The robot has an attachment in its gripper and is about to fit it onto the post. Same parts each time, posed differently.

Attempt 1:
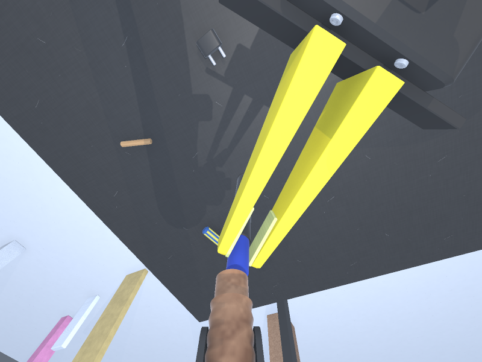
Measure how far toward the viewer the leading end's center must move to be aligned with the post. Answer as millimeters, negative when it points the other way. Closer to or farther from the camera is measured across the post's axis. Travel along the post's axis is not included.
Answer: +0.9
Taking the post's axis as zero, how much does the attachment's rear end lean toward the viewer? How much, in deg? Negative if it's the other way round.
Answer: -4
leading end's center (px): [232, 278]

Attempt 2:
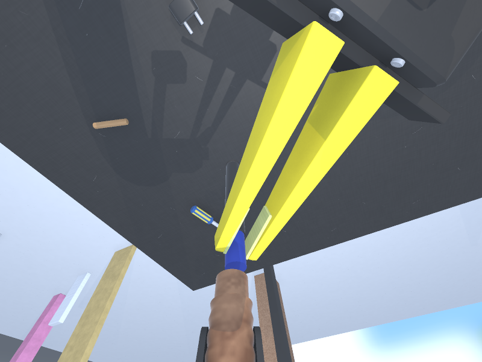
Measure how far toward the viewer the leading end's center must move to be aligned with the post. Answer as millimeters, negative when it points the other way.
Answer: -3.5
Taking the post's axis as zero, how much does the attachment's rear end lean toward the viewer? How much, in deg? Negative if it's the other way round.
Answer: +4
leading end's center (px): [232, 278]

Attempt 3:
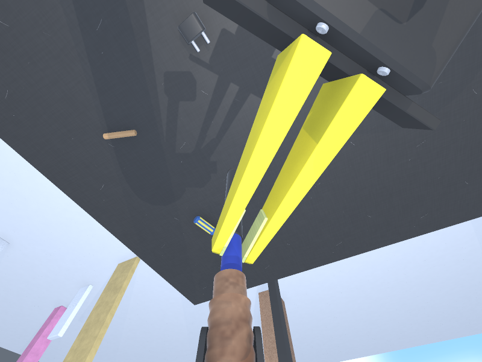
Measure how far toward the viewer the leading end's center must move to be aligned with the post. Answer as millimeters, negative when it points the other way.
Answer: -4.8
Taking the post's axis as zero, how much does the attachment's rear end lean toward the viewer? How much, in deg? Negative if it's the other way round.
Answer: 0
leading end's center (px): [229, 278]

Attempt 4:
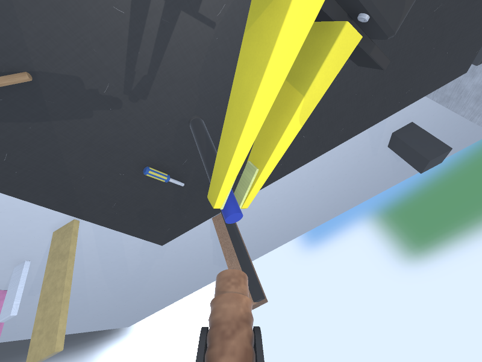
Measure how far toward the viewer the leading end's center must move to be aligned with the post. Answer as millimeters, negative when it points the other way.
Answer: -5.7
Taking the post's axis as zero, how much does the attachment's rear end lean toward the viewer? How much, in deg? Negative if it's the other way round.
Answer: +23
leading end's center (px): [232, 278]

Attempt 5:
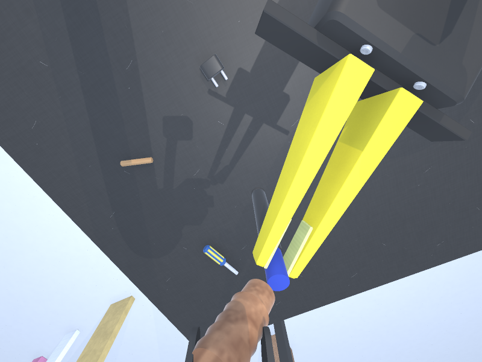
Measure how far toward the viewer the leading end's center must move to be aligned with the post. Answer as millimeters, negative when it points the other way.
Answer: +0.4
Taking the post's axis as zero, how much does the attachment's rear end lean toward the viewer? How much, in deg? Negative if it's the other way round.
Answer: +17
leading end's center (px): [260, 293]

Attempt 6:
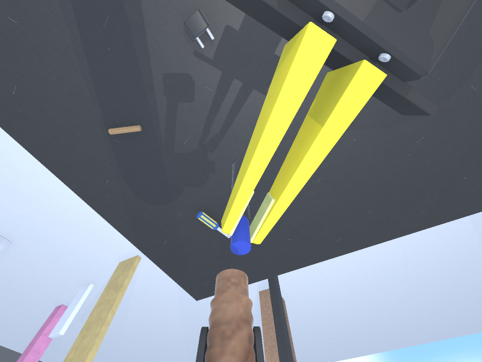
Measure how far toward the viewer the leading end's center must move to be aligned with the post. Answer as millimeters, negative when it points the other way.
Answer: +0.3
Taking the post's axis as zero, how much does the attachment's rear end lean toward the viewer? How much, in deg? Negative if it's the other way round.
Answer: 0
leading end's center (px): [232, 278]

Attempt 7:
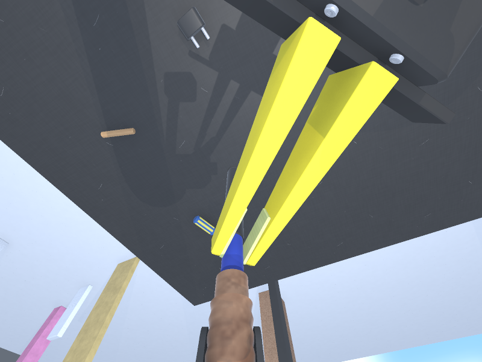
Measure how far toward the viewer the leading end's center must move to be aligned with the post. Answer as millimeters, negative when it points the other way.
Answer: 0.0
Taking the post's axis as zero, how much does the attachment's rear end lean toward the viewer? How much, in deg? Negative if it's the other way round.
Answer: 0
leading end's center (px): [232, 278]

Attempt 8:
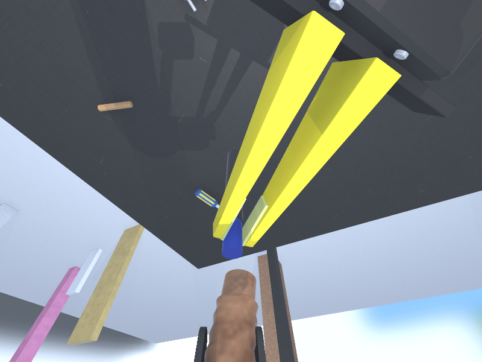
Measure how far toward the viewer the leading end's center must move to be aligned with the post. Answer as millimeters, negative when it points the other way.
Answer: -3.9
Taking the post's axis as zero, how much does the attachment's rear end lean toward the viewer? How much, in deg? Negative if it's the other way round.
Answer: +9
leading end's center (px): [240, 279]
